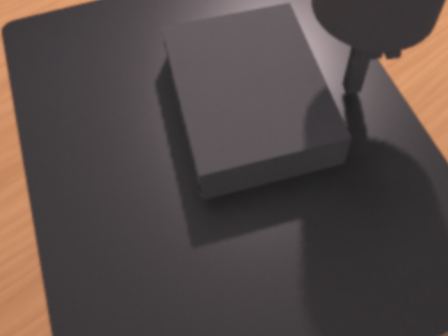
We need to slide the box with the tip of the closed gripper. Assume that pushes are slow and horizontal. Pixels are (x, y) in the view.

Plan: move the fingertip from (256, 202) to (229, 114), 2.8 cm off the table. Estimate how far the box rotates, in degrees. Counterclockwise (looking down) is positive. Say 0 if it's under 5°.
-13
